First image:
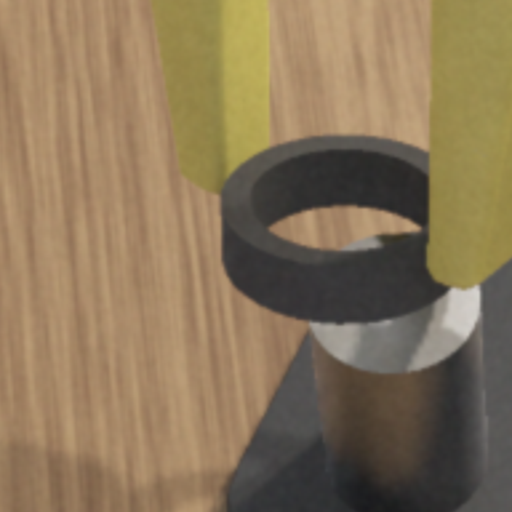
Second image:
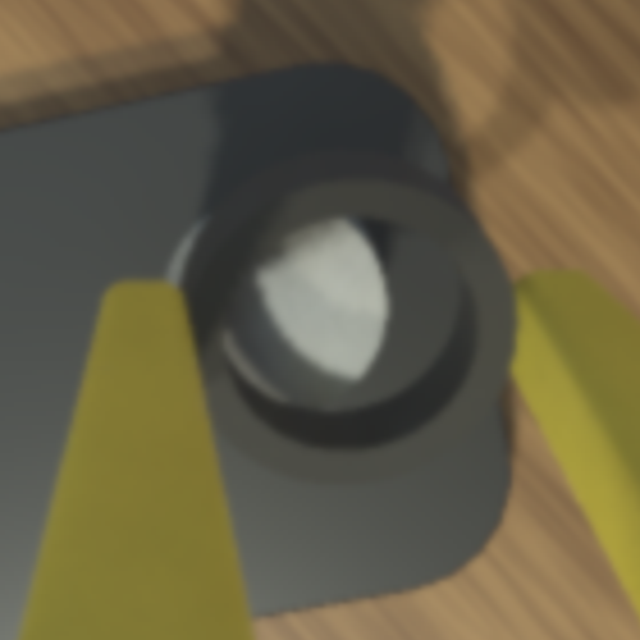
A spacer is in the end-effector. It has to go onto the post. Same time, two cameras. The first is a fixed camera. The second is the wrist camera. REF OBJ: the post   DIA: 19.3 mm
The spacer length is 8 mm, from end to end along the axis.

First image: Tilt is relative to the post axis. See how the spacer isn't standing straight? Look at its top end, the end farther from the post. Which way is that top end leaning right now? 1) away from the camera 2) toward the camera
1

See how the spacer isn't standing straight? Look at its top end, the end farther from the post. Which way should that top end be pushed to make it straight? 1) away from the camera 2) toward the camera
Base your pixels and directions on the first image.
2

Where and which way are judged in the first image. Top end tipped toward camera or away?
away

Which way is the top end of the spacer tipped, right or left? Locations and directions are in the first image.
It's tipped right.

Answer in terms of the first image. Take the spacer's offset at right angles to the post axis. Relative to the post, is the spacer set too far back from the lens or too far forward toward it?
Too far back from the lens, 2.7 mm.

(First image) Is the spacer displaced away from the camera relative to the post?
Yes

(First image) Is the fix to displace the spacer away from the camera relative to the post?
No

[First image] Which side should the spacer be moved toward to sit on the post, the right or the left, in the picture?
right
